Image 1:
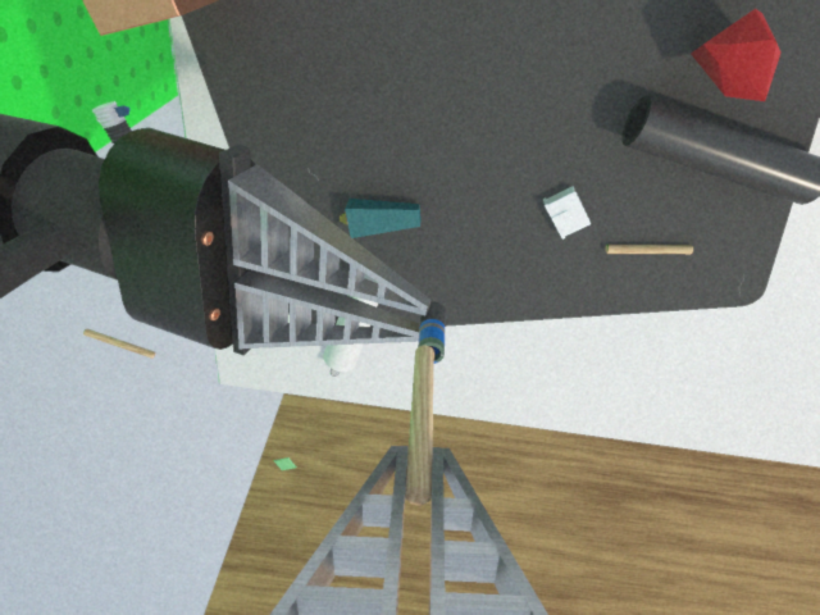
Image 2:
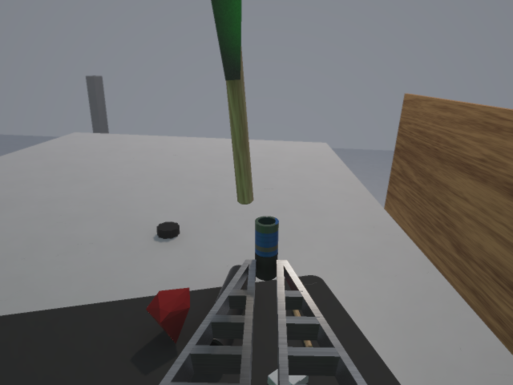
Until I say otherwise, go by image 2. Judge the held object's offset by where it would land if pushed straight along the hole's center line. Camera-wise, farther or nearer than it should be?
Nearer
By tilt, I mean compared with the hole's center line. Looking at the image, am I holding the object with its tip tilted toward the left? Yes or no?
No
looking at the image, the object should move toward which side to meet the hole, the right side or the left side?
the right side
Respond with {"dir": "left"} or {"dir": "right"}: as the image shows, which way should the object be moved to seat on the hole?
{"dir": "right"}
